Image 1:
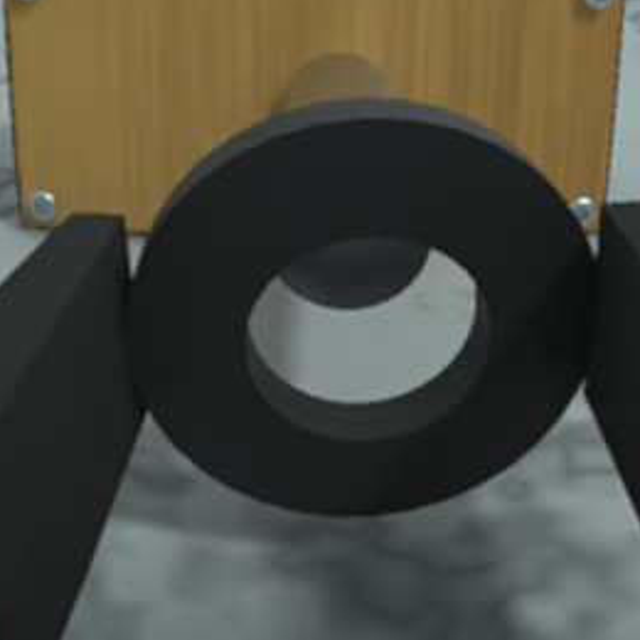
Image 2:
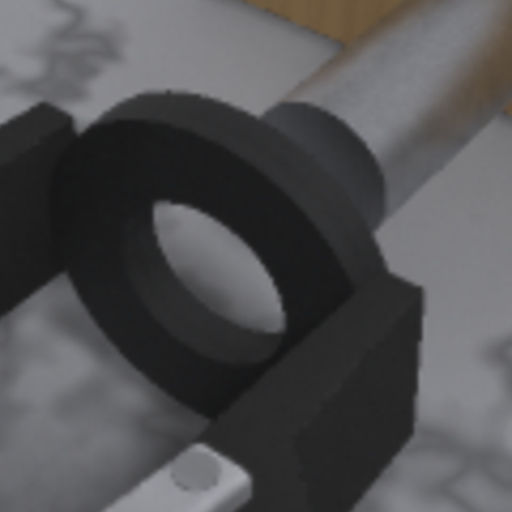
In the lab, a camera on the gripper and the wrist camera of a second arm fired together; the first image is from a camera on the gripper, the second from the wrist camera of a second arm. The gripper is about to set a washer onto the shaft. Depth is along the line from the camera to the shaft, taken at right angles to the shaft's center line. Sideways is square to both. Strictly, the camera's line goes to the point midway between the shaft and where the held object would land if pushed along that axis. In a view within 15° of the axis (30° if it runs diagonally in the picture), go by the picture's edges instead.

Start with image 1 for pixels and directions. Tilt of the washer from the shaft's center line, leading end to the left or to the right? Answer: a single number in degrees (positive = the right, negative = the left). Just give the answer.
-3
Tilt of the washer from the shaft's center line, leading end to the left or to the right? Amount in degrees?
Left, 3°
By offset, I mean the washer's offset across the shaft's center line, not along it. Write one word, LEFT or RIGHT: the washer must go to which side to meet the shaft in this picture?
LEFT
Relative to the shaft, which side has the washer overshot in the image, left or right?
Right
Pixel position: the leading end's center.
(362, 311)
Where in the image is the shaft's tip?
(348, 237)
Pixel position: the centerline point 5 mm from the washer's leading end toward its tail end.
(368, 338)
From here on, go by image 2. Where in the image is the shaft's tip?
(318, 173)
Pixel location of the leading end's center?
(232, 253)
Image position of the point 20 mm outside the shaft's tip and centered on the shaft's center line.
(222, 257)
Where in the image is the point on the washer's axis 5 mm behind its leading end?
(208, 278)
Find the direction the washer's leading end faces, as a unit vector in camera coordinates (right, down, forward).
[0.57, -0.53, 0.62]
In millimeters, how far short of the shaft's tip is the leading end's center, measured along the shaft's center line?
19 mm
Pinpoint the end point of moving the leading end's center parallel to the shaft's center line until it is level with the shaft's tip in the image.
(324, 172)
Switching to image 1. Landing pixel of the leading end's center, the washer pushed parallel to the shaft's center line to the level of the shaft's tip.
(355, 233)
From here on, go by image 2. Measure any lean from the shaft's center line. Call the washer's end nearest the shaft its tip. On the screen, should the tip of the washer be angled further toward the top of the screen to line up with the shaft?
No
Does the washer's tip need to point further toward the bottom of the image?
Yes
